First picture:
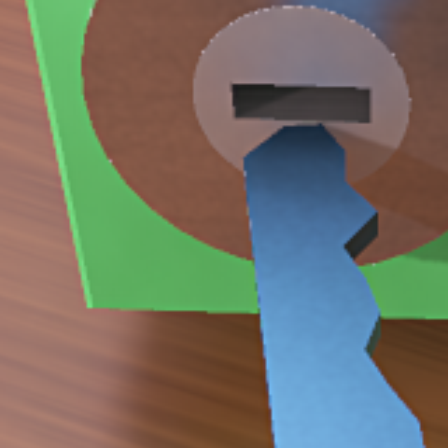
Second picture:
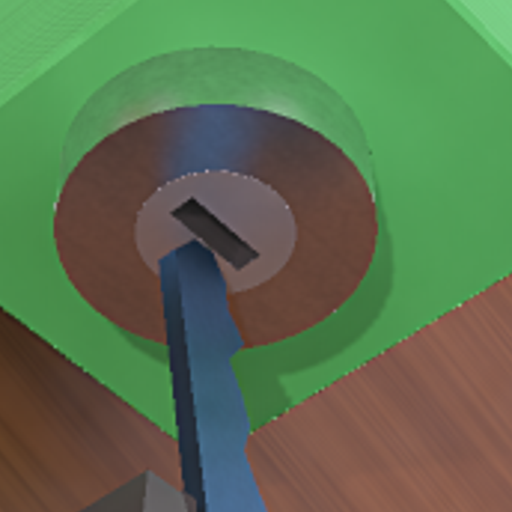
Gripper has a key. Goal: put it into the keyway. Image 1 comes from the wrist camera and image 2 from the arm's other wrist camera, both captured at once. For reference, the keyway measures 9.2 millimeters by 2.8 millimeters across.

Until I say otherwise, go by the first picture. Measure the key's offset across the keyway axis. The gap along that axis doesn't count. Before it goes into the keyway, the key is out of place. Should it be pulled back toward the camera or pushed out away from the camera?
Pulled back
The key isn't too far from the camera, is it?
Yes, it is.
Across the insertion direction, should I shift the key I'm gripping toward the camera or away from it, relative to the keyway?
I should shift it toward the camera.
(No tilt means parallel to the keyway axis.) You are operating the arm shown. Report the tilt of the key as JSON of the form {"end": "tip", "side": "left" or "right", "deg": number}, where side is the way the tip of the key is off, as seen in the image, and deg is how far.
{"end": "tip", "side": "left", "deg": 9}
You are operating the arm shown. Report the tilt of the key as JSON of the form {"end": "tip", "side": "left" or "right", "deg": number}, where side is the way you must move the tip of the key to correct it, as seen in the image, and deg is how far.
{"end": "tip", "side": "right", "deg": 9}
